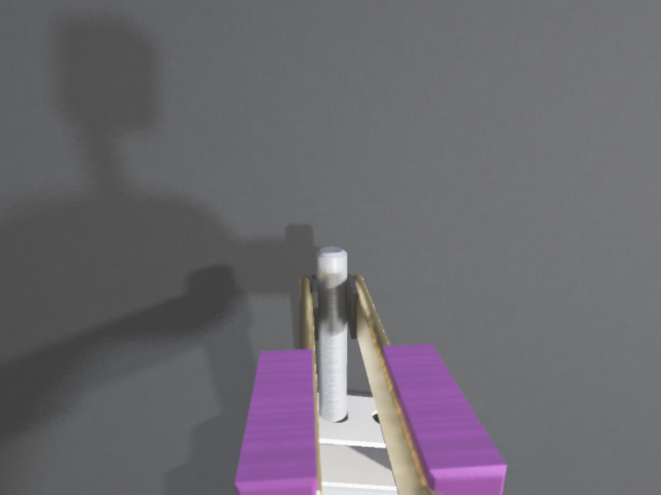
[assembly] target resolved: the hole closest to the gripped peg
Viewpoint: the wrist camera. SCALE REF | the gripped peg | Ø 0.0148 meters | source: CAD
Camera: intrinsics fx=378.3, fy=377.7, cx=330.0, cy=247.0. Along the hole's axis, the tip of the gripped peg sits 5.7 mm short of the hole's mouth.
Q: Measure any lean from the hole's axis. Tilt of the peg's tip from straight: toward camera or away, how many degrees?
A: Away, 8°

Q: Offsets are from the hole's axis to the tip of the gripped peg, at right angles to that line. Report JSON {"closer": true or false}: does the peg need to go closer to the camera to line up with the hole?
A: {"closer": false}

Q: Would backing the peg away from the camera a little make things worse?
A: No

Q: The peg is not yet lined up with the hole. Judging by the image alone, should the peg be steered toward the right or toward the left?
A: Toward the right

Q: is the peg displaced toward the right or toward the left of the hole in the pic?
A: toward the left

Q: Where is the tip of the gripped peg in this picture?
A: [332, 414]

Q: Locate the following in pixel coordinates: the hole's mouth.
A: [335, 413]

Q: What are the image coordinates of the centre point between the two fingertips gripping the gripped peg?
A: [331, 296]

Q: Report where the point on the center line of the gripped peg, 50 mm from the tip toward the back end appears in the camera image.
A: [332, 331]

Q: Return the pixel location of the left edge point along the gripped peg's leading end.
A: [322, 413]

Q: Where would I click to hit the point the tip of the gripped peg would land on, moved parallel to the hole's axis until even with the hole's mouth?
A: [331, 424]

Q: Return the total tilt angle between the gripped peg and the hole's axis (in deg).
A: 11°
